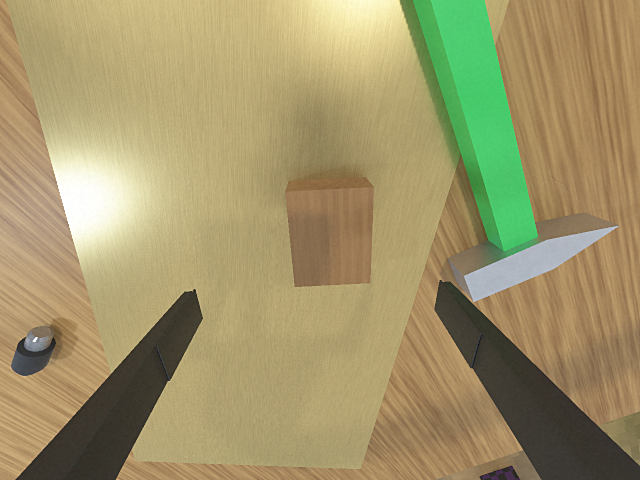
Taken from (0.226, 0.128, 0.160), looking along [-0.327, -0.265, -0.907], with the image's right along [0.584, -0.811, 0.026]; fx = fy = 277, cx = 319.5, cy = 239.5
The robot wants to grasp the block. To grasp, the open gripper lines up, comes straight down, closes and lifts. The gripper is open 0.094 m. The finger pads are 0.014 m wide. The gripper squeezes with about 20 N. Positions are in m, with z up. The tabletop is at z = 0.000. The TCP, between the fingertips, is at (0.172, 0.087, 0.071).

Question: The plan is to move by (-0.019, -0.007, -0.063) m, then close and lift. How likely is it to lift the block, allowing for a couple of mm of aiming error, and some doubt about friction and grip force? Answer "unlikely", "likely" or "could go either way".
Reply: likely

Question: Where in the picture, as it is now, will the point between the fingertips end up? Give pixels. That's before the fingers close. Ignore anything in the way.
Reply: (308, 263)

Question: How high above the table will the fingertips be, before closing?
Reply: 0.007 m

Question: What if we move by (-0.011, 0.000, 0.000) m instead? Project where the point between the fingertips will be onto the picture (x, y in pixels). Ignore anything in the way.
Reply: (302, 318)

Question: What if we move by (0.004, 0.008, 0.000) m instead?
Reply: (308, 283)

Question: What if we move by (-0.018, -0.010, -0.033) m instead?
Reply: (313, 292)

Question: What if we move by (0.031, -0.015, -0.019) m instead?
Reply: (386, 240)

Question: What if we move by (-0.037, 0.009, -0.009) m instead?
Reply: (255, 332)

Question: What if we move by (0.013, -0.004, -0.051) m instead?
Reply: (336, 229)

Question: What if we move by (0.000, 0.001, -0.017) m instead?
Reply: (316, 275)

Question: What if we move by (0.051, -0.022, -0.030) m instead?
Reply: (420, 206)
